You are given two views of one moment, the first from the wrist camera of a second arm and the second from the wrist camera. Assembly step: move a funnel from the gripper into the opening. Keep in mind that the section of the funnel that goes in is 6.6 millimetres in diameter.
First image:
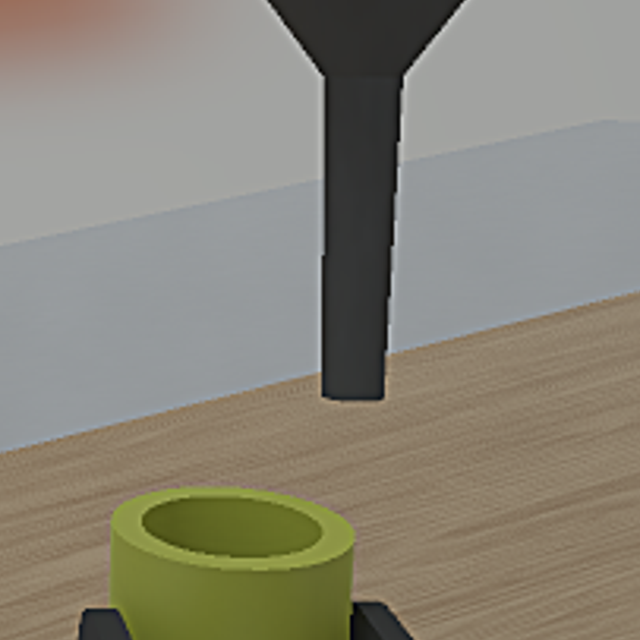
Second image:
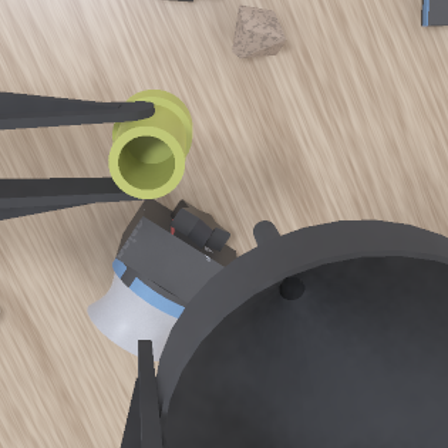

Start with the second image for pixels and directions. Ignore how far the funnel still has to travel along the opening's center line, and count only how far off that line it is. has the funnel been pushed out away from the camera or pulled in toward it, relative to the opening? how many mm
pushed out away from the camera, 16.3 mm
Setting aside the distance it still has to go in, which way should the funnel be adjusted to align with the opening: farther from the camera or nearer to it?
Nearer
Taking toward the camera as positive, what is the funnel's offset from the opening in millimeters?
-16.3 mm
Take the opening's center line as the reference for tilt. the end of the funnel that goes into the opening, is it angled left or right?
left
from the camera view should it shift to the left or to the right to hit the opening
to the left
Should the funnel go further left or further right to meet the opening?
left
